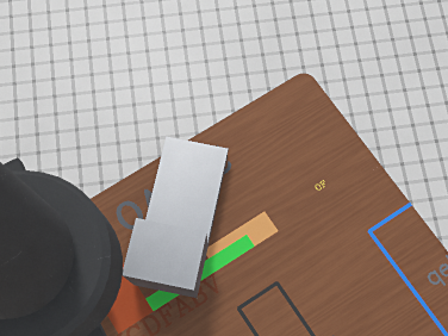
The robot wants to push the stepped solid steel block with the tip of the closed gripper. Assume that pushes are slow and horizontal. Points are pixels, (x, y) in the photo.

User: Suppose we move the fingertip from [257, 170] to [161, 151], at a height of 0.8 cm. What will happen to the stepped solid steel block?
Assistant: It slides, and turns counterclockwise by about 35° (seen from above).
